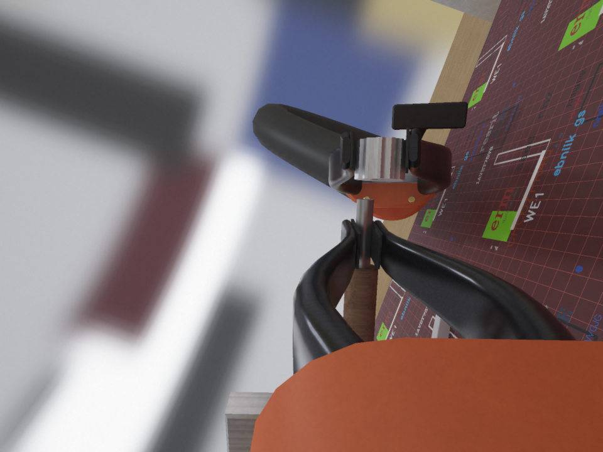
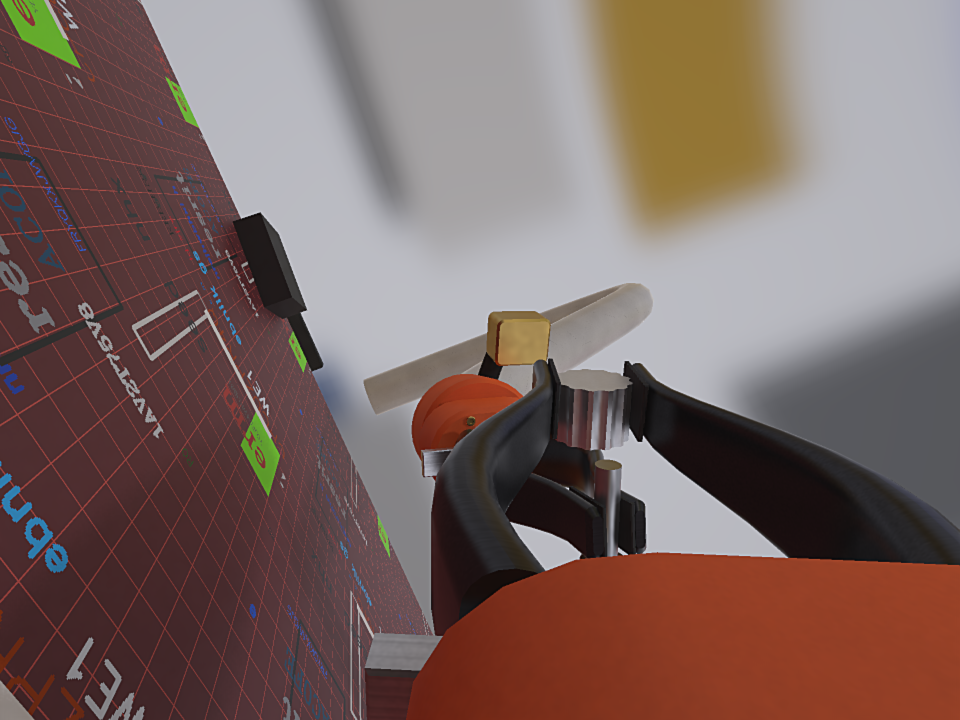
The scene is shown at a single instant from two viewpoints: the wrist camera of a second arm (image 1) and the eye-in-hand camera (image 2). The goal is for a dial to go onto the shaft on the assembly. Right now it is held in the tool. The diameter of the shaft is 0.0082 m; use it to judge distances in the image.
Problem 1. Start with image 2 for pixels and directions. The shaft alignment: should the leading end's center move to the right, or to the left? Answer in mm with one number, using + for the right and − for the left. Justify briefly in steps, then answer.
Leading end at [589, 434], shaft at [608, 464]
Gap along the axis ≈ 9.5 mm
Pushed straight on, it lands at [588, 463]
Its miss has a component of 19.7 px to the left
Scale that way ≈ 3.28 px/mm
Offset = 19.7 / 3.28 = 6.0 mm
=> 6.0
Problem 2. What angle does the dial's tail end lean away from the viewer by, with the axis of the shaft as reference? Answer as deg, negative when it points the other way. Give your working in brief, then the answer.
If it were straight, the dial would be seen about 70° from end-on
It's seen about 68° from end-on
Its tail end leans 70 - 68 = 2° toward the viewer, so its leading end points away from the viewer
=> -2
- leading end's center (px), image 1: [379, 179]
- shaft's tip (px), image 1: [365, 199]
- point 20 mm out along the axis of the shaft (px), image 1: [367, 157]
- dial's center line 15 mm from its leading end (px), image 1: [380, 147]
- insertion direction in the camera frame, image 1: [-0.03, 0.99, 0.13]
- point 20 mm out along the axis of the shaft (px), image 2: [610, 403]
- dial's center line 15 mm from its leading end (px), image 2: [592, 388]
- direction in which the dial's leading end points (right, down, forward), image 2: [0.00, 0.97, 0.26]
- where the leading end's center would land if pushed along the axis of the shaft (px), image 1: [377, 199]
